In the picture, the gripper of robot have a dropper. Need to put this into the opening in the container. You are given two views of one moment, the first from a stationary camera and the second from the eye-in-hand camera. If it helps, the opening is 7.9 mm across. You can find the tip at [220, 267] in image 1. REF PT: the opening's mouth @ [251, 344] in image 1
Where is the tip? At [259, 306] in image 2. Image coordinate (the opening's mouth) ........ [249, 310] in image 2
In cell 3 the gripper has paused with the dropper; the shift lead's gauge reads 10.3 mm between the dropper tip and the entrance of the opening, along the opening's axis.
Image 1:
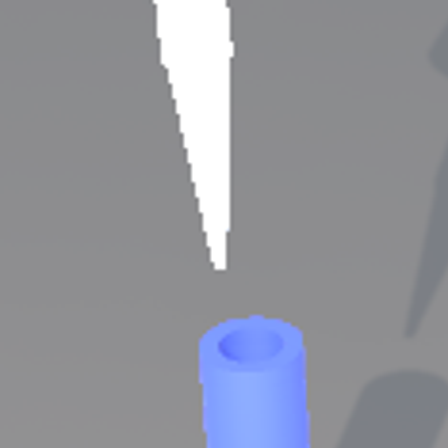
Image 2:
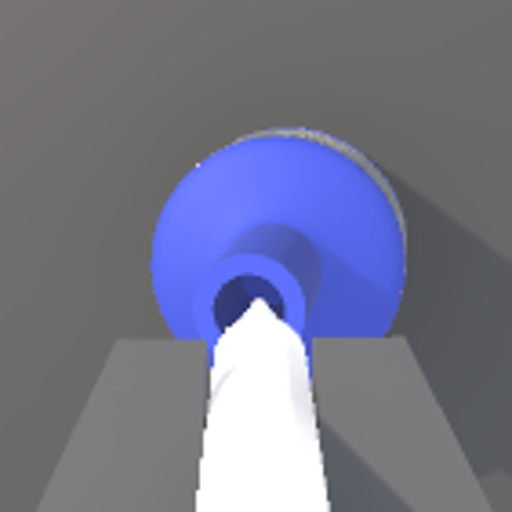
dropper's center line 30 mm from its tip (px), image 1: [194, 30]
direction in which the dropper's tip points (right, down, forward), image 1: [0.07, 0.88, 0.46]
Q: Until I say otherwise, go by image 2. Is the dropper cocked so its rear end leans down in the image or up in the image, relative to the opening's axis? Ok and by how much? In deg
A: 0°
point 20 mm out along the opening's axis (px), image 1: [241, 199]
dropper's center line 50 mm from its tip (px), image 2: [261, 430]
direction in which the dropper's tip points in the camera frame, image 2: [0.01, -0.02, 1.00]
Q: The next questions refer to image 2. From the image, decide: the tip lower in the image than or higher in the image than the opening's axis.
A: higher
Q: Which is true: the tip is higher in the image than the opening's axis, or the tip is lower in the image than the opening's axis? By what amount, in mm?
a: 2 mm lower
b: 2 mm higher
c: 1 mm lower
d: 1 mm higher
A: b
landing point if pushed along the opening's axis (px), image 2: [269, 289]
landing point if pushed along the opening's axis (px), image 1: [226, 340]
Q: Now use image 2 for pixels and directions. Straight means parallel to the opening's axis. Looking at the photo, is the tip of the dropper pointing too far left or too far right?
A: It's pointing too far left.
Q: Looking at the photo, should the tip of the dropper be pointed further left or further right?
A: It should be pointed further right.
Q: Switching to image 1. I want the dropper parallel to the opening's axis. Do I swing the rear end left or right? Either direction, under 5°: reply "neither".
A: neither
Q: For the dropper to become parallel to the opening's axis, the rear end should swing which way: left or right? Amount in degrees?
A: right, 2°
